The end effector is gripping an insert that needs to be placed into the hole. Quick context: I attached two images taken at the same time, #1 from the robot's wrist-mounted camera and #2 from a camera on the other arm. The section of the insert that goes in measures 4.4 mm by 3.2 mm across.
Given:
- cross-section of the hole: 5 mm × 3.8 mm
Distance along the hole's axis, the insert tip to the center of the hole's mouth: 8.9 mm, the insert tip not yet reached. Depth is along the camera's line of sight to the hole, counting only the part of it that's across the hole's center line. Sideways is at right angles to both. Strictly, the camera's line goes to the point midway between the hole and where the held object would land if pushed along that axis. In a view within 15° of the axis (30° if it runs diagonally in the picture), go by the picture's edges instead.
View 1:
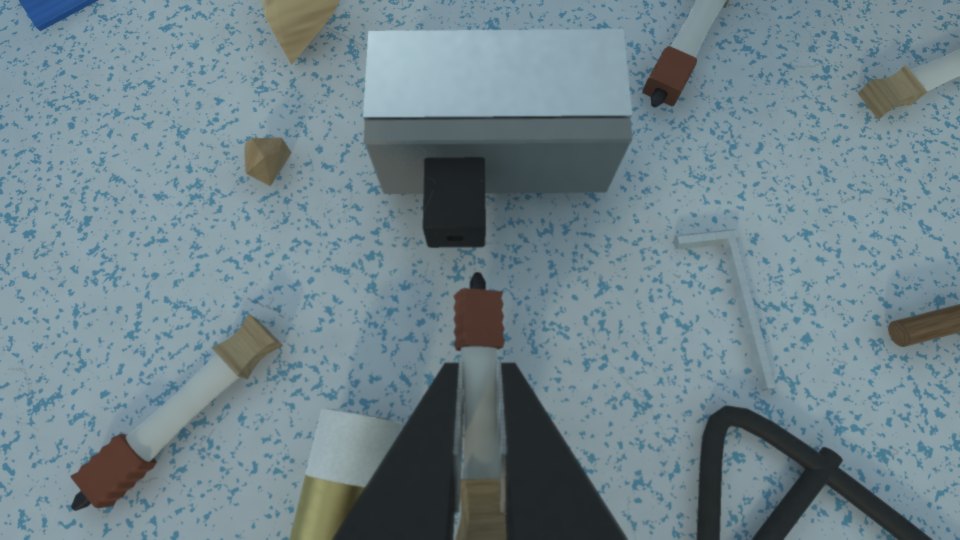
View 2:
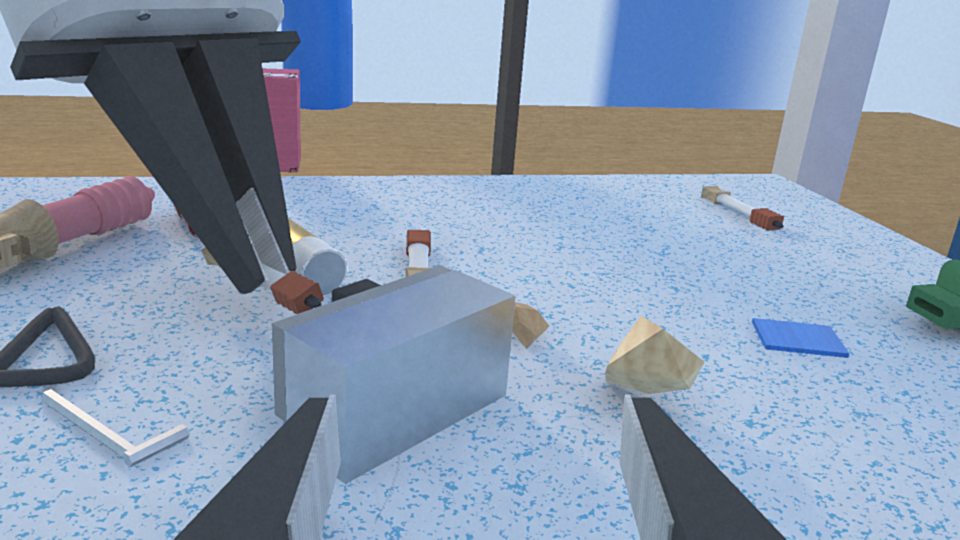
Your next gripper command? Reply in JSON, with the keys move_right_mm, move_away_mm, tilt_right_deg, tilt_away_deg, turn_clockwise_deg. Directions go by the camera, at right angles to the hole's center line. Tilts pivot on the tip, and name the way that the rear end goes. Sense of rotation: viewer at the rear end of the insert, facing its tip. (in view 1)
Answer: {"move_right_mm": -5.9, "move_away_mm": -2.2, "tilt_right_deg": -1, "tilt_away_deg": 1, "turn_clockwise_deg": -20}

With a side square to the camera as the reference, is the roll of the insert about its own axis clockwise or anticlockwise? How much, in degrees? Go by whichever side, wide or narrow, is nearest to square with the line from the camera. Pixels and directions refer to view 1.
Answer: Can't tell exactly from this view: probably between 35 deg clockwise and 6 deg clockwise. A closer look or another angle would help.

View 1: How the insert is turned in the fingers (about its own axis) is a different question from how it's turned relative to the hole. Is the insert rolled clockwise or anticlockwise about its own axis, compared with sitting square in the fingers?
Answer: Clockwise
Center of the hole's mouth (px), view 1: (455, 238)
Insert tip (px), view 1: (477, 272)
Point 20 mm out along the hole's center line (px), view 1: (454, 311)
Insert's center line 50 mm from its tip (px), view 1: (482, 473)
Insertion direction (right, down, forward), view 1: [-0.01, -0.95, 0.31]
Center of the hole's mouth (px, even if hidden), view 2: (349, 303)
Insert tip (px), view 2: (319, 305)
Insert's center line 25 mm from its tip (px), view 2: (276, 282)
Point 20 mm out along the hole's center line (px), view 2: (313, 284)
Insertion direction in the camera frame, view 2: [0.74, 0.31, -0.60]
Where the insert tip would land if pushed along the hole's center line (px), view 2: (335, 314)
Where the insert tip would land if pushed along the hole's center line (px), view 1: (477, 241)
